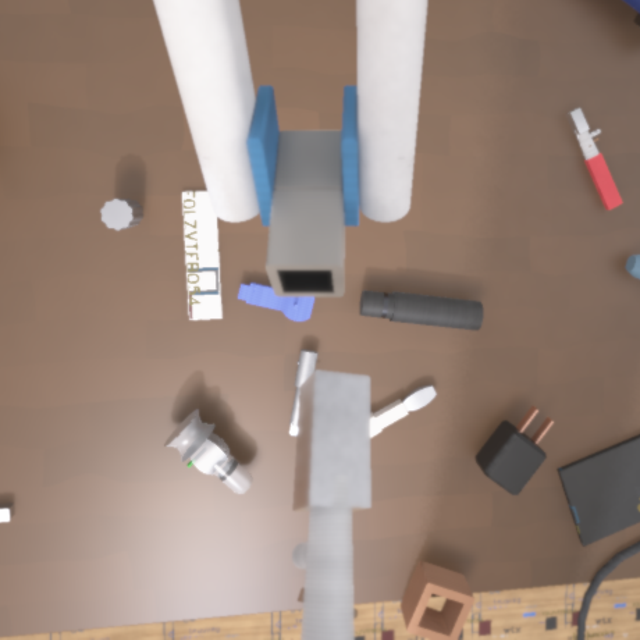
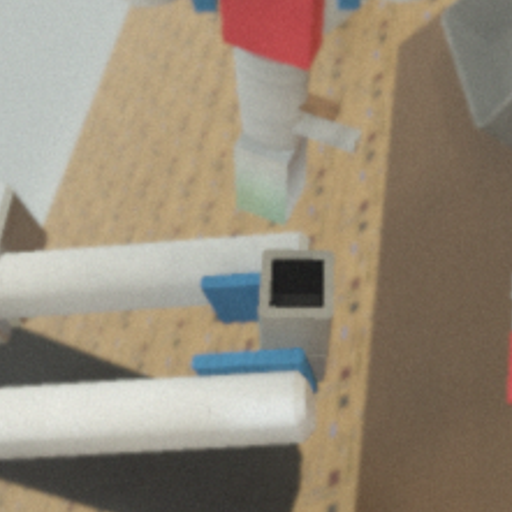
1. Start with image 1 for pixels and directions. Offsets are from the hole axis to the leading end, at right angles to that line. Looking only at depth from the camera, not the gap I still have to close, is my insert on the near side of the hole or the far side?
It's on the near side.
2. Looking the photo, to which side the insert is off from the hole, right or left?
Right
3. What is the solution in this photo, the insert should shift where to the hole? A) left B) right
A
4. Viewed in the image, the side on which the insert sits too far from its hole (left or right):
Right
